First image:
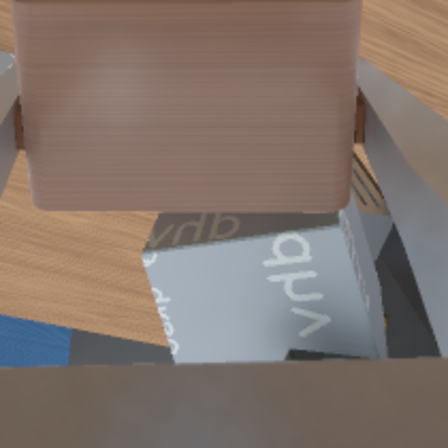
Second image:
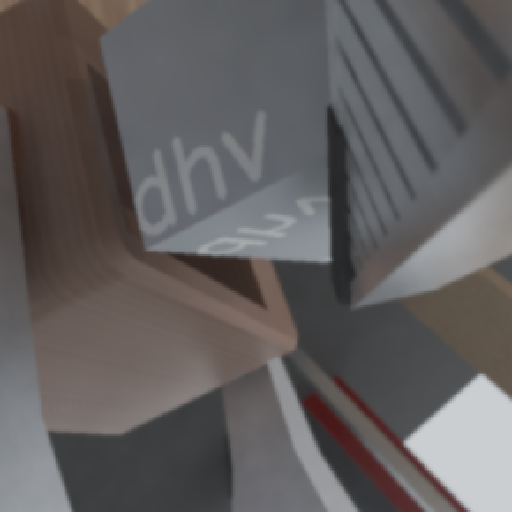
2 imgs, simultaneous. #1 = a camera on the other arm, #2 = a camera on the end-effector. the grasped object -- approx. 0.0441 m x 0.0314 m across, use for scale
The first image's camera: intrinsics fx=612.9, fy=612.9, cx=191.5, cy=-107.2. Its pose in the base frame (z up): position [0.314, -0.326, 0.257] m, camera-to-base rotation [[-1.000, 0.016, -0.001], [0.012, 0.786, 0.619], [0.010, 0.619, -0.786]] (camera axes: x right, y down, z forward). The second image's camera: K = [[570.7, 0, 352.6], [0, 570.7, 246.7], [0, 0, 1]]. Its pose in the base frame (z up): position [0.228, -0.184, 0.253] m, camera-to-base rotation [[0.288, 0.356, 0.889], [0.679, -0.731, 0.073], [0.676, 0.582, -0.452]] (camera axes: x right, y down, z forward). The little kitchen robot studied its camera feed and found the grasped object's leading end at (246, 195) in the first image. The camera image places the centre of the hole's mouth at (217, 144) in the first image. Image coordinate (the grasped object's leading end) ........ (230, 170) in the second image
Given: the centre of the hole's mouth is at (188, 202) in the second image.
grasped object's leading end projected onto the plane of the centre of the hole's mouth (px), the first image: (246, 153)

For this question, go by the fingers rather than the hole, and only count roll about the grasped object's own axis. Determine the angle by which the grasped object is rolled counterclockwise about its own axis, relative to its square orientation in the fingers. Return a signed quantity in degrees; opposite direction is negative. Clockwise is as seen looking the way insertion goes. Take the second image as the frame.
22
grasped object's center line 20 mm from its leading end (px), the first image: (270, 273)
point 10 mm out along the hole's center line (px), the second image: (236, 177)
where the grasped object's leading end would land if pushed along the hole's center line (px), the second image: (172, 201)
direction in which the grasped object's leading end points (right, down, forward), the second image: [-0.83, 0.35, 0.43]
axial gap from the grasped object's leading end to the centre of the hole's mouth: 11.4 mm

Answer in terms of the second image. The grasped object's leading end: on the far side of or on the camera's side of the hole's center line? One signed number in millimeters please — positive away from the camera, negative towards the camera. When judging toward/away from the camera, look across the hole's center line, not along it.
-7.1

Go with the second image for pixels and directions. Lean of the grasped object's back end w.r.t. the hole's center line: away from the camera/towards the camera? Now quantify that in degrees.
20° towards

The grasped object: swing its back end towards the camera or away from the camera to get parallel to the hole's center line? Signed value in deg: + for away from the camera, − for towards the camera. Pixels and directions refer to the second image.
20
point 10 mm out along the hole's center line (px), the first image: (217, 180)

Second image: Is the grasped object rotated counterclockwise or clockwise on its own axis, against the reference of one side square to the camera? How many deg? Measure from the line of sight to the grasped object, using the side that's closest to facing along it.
28° clockwise

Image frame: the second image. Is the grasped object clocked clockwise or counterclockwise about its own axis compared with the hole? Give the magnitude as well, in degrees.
10° counterclockwise

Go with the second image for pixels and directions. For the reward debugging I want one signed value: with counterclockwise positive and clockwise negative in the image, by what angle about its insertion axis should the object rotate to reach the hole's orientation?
-10°

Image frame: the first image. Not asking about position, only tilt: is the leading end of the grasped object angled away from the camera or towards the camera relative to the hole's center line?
away

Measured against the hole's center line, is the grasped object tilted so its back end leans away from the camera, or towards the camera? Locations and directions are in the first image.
towards
